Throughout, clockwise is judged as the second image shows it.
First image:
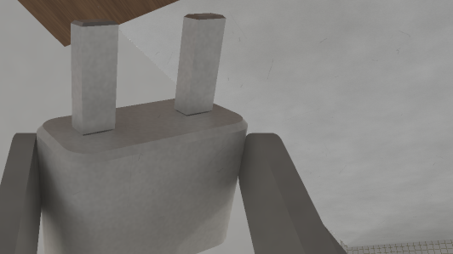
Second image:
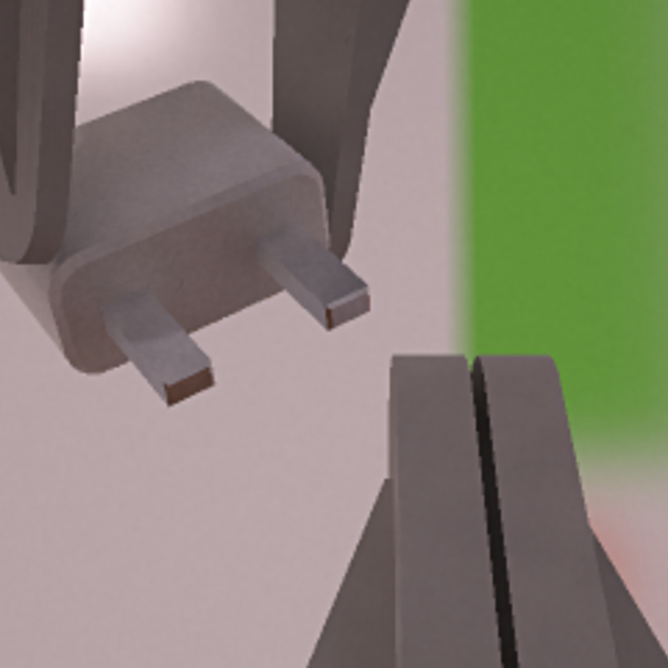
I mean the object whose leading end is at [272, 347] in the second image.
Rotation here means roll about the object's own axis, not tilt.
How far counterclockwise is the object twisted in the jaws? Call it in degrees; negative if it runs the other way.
28

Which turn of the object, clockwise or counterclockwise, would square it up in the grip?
Clockwise
